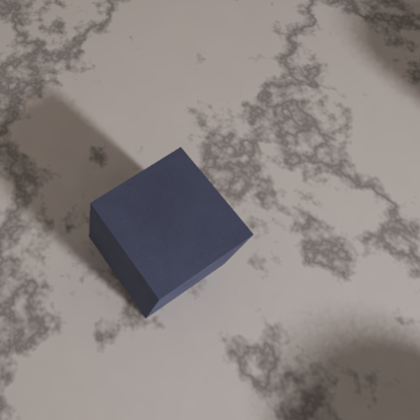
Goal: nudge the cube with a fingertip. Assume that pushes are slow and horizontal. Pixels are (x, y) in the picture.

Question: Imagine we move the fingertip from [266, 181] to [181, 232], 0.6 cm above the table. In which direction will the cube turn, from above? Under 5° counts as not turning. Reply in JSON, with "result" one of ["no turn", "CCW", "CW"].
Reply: {"result": "no turn"}
